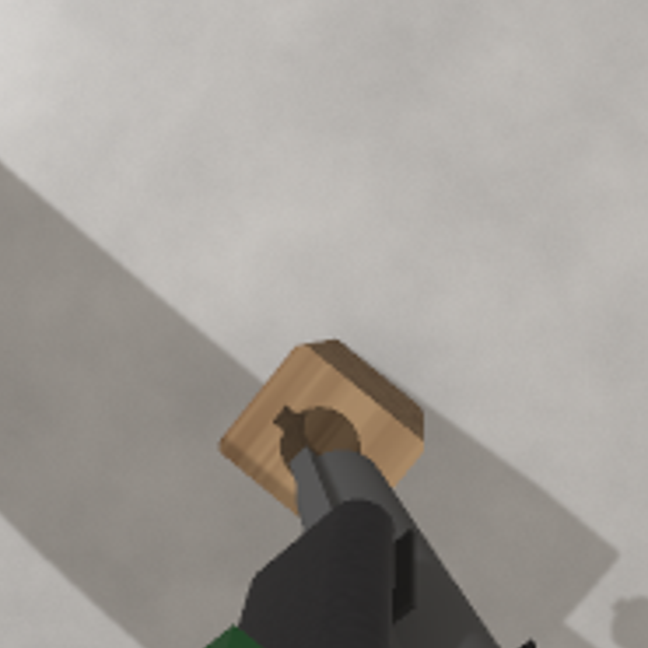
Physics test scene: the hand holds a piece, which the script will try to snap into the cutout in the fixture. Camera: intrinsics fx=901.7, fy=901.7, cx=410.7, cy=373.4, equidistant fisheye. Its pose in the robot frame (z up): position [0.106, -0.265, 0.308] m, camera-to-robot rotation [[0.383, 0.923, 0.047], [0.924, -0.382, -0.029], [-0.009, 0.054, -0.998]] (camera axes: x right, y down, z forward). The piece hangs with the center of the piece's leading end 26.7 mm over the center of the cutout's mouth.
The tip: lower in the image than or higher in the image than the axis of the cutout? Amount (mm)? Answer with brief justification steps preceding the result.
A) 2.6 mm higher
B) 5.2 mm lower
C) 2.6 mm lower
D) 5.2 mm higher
Tip at (341, 494), cutout at (320, 447)
Gap along the axis ≈ 26.7 mm
Pushed straight in, it lands at (351, 471)
Its miss has a component of 24.0 px down in the image
Scale that way ≈ 4.59 px/mm
Offset = 24.0 / 4.59 = 5.2 mm
=> B
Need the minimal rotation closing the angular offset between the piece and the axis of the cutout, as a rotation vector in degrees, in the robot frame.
[9, -10, 0]
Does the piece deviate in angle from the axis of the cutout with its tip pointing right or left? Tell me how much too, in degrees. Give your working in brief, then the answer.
Tip at (341, 494)
50 mm back along its center line: (388, 596)
If it were straight, that would be at (308, 564)
The difference has a component of 78.2 px right
At about 7.52 px/mm, that's 78.2 / 7.52 = 10.4 mm
Its tail end leans asin(10.4 / 50) = 12° that way, so its tip points left
=> left, 12 deg
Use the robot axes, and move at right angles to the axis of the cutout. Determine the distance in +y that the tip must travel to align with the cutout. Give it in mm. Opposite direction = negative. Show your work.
Move right ≈ -6.8 mm, along [0.38, 0.92, 0.00]
Move down in the image ≈ -5.2 mm, along [0.92, -0.38, 0.00]
y: -6.8 × 0.92 + -5.2 × -0.38 = -4.3 mm
=> -4.3
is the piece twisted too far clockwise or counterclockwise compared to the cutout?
clockwise
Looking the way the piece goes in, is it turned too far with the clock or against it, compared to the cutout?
With it
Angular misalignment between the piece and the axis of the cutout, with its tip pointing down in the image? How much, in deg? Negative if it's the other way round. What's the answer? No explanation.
-5
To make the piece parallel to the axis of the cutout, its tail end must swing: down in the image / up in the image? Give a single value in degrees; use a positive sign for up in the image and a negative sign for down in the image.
+5
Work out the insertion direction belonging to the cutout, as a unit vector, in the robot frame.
[0.00, 0.00, -1.00]
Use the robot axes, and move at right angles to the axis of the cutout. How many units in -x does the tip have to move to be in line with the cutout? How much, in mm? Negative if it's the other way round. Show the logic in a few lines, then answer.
Move right ≈ -6.8 mm, along [0.38, 0.92, 0.00]
Move down in the image ≈ -5.2 mm, along [0.92, -0.38, 0.00]
x: -6.8 × 0.38 + -5.2 × 0.92 = -7.4 mm
=> +7.4
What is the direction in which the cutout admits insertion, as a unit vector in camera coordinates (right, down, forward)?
[0.01, -0.05, 1.00]
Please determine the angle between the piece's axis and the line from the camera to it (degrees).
18 deg
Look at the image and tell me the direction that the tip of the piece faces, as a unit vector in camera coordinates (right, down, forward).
[-0.20, -0.15, 0.97]
